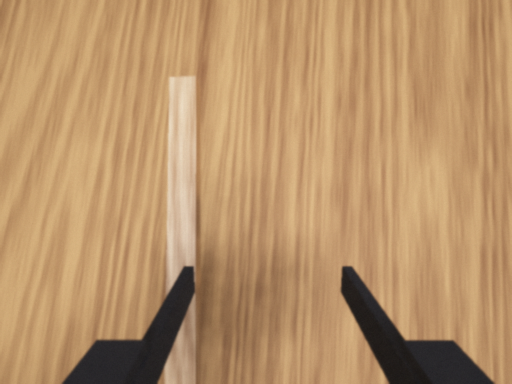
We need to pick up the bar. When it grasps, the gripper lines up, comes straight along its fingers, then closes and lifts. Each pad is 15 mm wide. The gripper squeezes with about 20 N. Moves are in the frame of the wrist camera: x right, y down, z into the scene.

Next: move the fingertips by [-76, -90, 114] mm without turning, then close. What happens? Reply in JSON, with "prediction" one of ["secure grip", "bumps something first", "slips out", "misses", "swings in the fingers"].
{"prediction": "secure grip"}

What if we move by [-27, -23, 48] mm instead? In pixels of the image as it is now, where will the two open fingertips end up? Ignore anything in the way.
[169, 224] and [280, 224]
